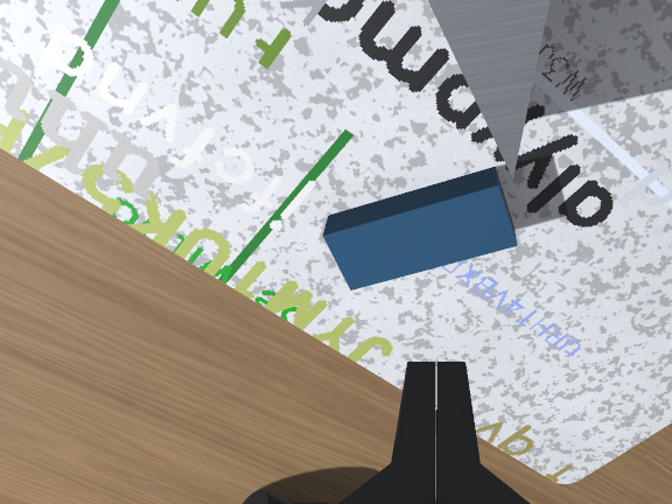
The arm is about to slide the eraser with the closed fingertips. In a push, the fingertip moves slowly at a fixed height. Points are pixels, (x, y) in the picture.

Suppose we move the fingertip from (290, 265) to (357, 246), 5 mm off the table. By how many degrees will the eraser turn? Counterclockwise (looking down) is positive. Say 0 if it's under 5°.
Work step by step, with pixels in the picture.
In the picture, it goes mostly right.
The center of mass is at (420, 230).
The push's line passes through the center of mass.
Pushing right, through the center of mass, slides it with almost no turn.
Answer: 0
